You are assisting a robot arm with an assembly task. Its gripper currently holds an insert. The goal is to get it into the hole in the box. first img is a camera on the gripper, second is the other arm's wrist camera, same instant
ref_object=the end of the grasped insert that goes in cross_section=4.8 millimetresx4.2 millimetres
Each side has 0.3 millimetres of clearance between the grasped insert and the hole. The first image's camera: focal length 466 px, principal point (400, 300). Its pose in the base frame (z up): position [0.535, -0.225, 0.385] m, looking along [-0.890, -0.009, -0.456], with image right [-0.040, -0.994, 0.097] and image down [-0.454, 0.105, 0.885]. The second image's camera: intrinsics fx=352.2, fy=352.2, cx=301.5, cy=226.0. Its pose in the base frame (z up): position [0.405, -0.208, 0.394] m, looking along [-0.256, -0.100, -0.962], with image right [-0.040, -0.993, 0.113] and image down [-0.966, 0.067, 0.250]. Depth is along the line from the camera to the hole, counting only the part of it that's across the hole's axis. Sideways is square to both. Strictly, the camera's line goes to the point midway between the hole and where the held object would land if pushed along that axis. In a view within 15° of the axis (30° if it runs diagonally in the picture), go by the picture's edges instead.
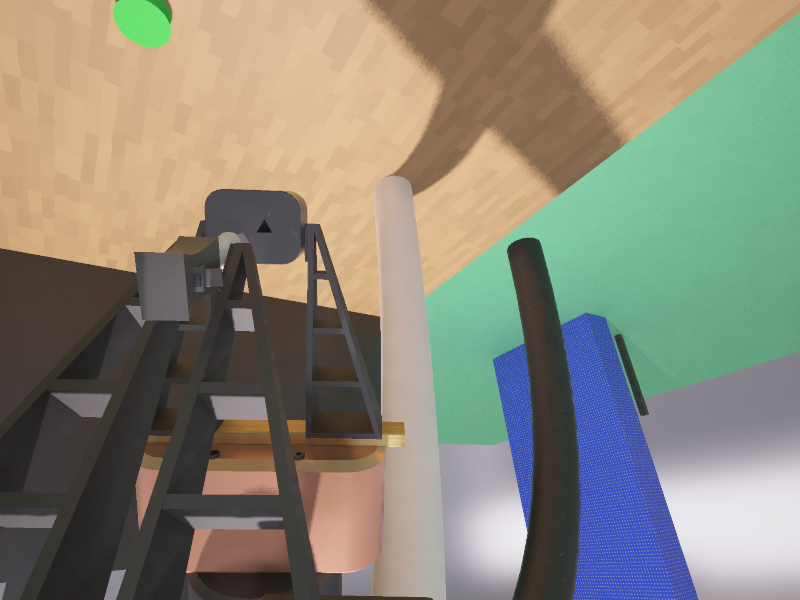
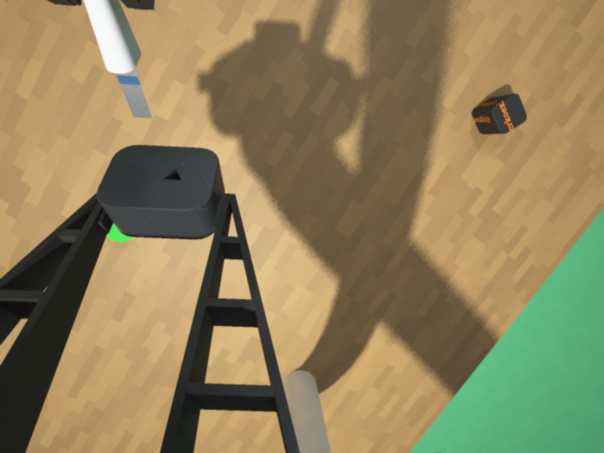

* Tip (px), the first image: (243, 241)
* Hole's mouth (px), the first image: (264, 227)
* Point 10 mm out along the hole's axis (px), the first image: (257, 230)
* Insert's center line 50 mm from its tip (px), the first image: (183, 274)
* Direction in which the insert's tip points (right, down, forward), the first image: [-0.06, -0.27, 0.96]
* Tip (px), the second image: (144, 114)
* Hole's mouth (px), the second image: (173, 175)
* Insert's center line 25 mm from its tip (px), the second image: (106, 13)
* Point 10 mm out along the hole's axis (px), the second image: (164, 152)
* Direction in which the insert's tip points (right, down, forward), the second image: [-0.07, 0.54, 0.84]
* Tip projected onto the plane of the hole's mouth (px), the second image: (170, 180)
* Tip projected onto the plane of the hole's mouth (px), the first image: (263, 233)
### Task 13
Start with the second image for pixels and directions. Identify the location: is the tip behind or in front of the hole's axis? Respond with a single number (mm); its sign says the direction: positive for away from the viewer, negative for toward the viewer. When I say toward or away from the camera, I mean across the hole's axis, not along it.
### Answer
-1.8
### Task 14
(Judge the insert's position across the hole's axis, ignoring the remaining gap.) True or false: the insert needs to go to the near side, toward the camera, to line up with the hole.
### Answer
False
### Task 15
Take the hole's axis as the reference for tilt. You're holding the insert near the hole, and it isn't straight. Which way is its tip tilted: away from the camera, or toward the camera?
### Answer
away
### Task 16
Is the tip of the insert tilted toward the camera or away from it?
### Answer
away
